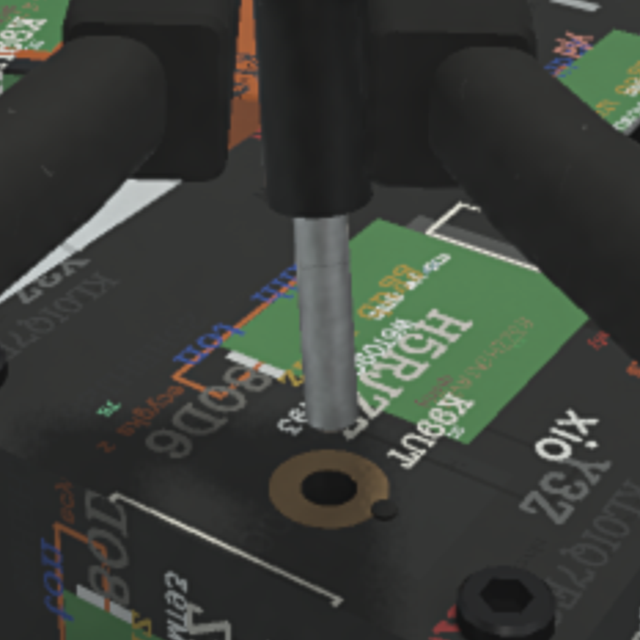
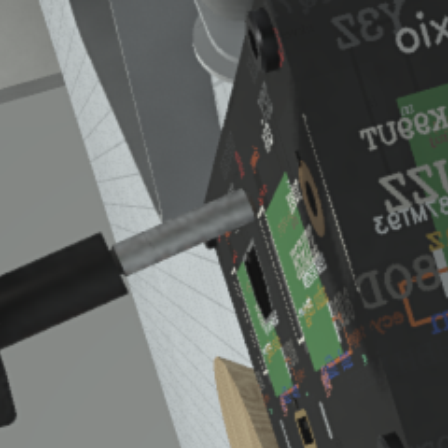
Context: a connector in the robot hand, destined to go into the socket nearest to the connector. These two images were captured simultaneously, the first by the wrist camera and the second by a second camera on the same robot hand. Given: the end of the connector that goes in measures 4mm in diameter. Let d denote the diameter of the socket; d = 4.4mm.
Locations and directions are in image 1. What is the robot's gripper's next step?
Tilt the connector's rear end 3° right and 6° toward the camera, pivoting on its leading end. Shift the connector 2.0 mm away from the camera. Then push it straight in.
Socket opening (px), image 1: [328, 488]
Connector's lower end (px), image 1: [332, 423]
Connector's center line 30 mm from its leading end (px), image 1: [309, 38]
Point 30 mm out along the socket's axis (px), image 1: [329, 136]
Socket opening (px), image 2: [311, 198]
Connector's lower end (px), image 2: [252, 202]
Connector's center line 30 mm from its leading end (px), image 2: [22, 303]
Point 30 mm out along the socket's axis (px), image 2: [74, 270]
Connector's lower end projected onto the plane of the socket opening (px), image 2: [309, 185]
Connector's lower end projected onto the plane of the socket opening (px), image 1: [332, 505]
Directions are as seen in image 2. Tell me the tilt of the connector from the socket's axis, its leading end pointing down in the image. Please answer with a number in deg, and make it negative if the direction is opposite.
-7
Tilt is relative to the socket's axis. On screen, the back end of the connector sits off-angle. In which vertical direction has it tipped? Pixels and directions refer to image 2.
Down
